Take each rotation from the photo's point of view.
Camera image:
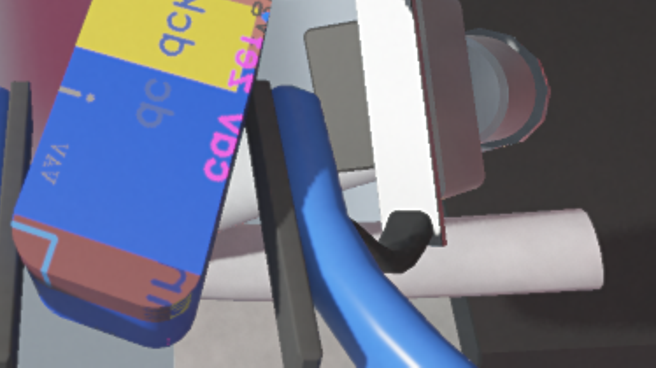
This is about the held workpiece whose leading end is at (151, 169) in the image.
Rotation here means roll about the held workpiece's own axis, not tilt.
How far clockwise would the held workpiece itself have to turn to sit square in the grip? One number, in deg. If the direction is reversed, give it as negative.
-19

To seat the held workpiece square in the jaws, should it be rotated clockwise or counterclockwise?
Counterclockwise
